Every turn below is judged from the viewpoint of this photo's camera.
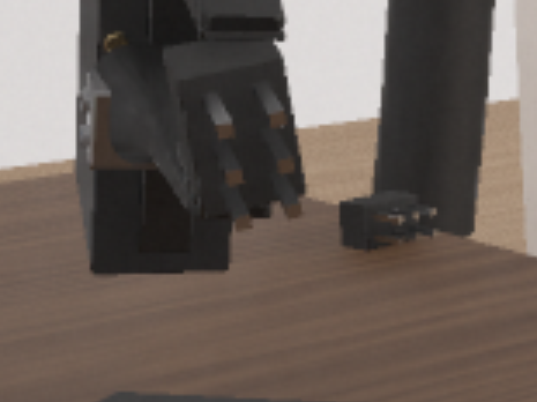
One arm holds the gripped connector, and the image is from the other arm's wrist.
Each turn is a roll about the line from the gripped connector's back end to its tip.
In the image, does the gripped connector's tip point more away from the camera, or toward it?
toward
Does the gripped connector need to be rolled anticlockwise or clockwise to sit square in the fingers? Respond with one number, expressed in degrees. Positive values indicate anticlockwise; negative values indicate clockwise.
-13
